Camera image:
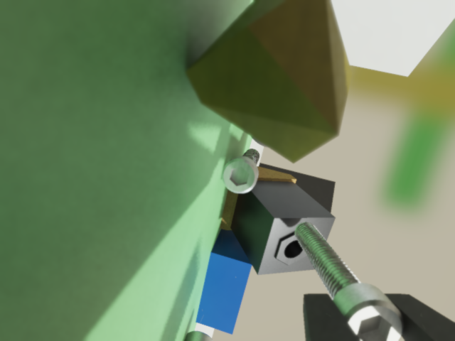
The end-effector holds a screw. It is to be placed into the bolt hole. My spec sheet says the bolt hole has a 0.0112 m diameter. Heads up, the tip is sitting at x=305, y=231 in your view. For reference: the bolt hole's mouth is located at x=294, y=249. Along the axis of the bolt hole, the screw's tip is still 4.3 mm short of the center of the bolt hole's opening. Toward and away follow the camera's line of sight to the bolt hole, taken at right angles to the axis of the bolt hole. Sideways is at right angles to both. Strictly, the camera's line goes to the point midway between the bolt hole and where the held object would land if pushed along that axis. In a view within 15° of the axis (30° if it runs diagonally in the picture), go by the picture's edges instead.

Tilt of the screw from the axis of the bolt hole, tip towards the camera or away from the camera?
away
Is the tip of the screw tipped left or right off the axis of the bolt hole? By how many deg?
5° right
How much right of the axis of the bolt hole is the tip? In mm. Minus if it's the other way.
9.4
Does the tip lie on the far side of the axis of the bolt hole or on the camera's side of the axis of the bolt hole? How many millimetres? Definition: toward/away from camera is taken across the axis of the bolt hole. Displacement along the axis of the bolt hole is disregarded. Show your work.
Tip at x=305, y=231, bolt hole at x=294, y=249
Gap along the axis ≈ 4.3 mm
Pushed straight in, it lands at x=299, y=226
Its miss has a component of 13.8 px towards the camera
Scale that way ≈ 1.42 px/mm
Offset = 13.8 / 1.42 = 9.7 mm
Answer: 9.7 mm to the camera's side
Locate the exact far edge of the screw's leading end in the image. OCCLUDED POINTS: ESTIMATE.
x=311, y=239
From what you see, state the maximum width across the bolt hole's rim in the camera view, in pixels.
23
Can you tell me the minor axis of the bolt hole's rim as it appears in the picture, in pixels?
15
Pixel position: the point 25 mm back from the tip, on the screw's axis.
x=323, y=257
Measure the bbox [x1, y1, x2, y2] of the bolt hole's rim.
[284, 239, 304, 258]
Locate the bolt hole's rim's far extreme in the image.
x=299, y=254
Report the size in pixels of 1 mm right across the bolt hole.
2.0
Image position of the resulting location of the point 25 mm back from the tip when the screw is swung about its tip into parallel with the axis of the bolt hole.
x=341, y=269
